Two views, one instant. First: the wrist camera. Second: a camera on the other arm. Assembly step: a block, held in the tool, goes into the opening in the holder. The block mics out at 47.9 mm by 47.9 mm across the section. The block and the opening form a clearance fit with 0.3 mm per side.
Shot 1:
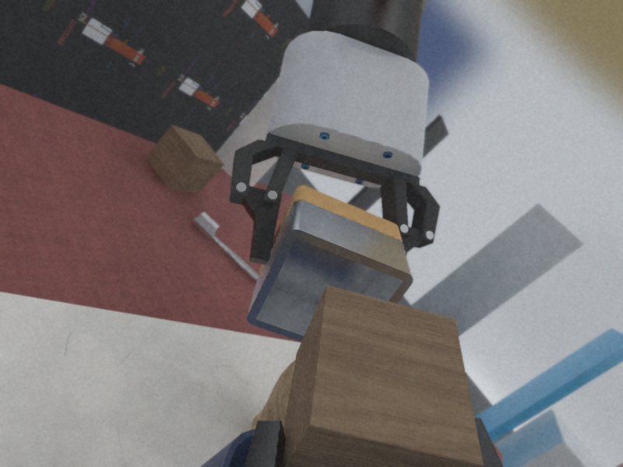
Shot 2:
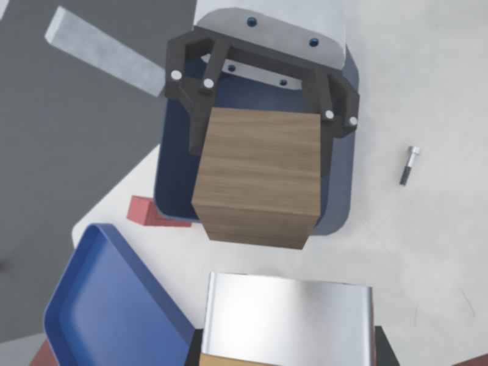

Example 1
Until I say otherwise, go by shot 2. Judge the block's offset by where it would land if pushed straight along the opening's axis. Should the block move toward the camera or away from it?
away

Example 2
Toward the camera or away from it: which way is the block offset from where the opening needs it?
Toward

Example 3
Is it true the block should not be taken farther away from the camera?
No

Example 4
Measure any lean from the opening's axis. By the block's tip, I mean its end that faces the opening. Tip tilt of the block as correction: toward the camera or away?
As correction, the tip should be tilted 11° away from the camera.

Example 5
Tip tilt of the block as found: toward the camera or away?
As found, the tip is tilted 11° toward the camera.

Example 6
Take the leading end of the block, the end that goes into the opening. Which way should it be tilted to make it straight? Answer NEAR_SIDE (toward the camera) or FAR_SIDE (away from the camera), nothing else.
FAR_SIDE

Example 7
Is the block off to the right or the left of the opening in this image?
The left

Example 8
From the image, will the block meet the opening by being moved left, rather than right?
No
